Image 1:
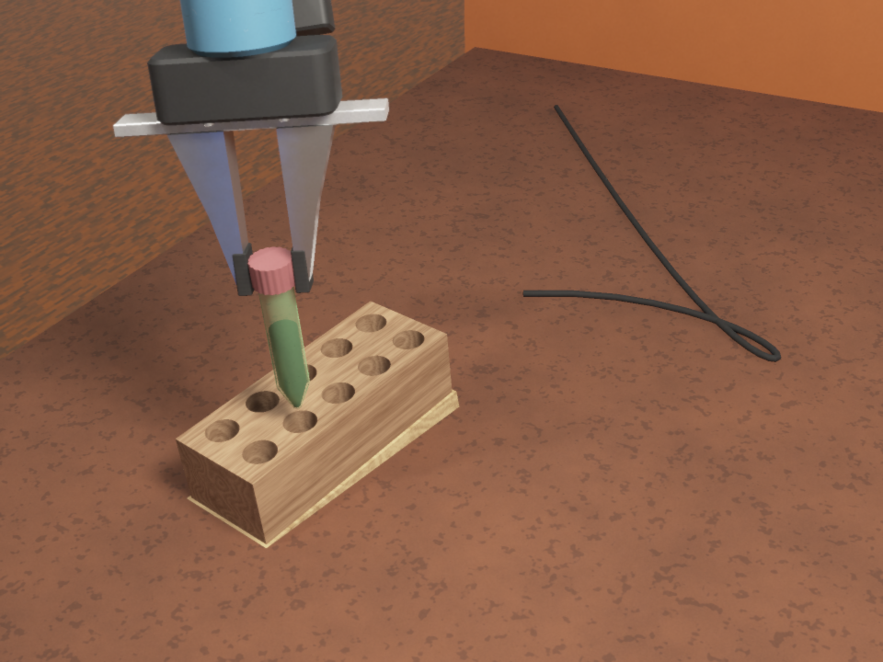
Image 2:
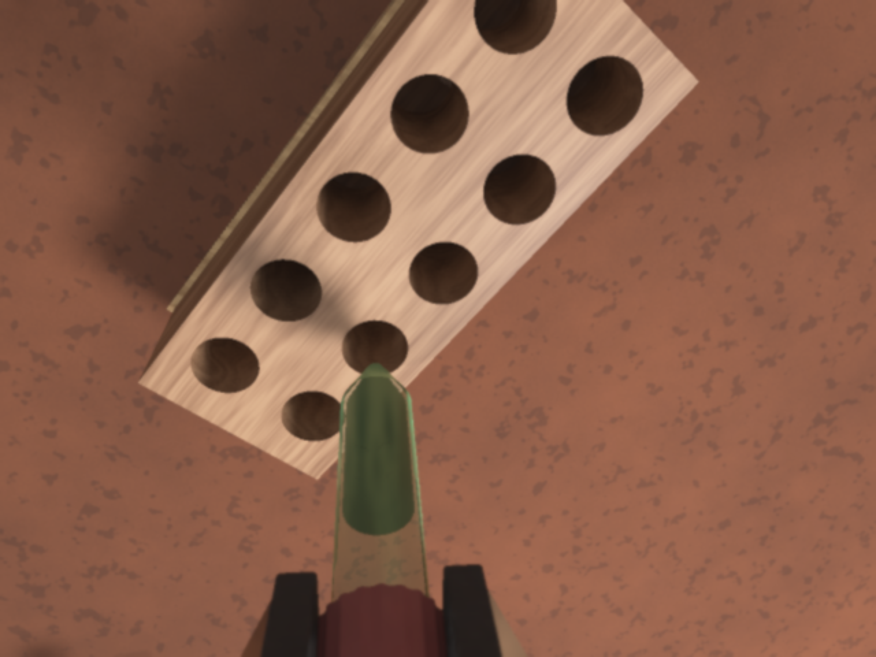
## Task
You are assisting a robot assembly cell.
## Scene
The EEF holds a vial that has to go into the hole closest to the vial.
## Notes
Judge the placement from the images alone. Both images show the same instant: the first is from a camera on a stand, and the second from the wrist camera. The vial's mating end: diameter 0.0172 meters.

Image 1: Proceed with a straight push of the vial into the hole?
Yes. It's lined up and straight, so push it straight in.
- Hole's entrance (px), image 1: [300, 421]
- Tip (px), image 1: [297, 406]
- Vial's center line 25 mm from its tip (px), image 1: [290, 368]
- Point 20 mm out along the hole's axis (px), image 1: [294, 392]
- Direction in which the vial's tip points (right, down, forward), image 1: [0.07, 0.81, 0.59]
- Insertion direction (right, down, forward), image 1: [0.07, 0.81, 0.59]
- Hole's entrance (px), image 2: [375, 348]
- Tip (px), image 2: [375, 370]
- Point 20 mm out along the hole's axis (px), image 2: [375, 391]
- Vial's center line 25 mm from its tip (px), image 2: [376, 429]
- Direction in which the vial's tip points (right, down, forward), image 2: [-0.09, -0.51, 0.86]
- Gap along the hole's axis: 10.4 mm
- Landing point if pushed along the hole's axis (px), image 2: [375, 349]
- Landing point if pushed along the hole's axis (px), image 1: [300, 421]
